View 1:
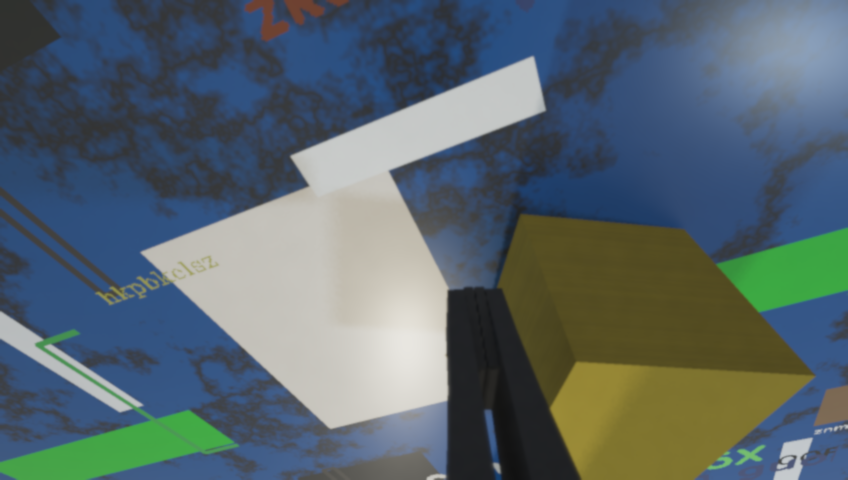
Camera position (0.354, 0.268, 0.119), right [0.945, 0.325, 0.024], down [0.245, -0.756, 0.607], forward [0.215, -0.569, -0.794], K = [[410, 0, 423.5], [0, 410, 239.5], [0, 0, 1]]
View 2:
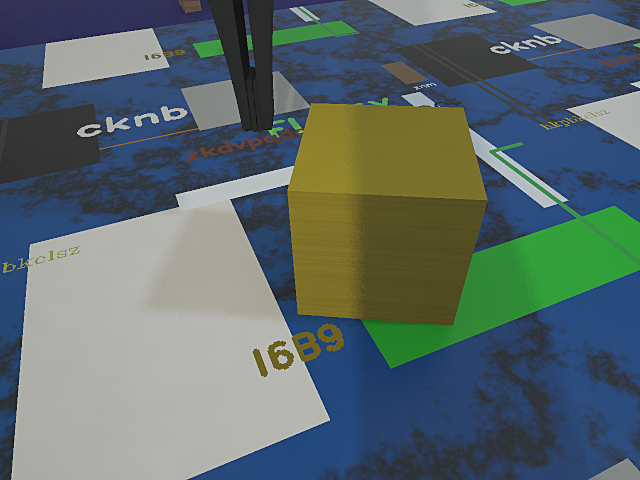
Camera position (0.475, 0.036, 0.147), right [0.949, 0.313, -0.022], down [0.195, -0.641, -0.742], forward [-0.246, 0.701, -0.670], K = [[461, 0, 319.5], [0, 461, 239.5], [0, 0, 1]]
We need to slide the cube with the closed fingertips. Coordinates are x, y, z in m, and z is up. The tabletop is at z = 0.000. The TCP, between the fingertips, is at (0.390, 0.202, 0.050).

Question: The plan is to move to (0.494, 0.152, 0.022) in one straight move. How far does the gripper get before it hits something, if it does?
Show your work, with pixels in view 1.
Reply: Path of the gripper's tip: (471, 307) to (644, 389)
Height above the table: 0.050 m to 0.022 m
After 0.021 m, a finger hits the cube at (553, 404).
Answer: About 0.021 m

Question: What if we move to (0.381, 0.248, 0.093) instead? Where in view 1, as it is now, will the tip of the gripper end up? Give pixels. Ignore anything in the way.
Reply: (632, 306)

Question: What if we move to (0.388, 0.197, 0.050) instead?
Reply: (454, 320)
